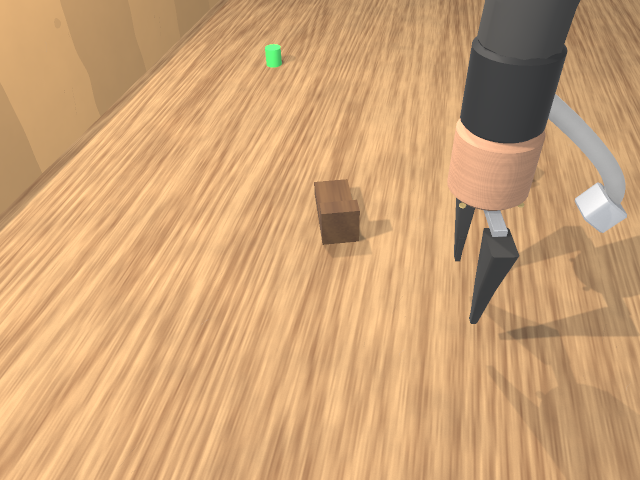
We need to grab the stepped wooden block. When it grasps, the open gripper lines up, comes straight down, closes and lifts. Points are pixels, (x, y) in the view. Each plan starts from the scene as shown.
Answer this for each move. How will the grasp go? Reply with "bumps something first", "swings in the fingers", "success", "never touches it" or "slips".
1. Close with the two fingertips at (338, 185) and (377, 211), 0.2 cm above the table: slips
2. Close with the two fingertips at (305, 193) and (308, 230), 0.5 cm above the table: never touches it
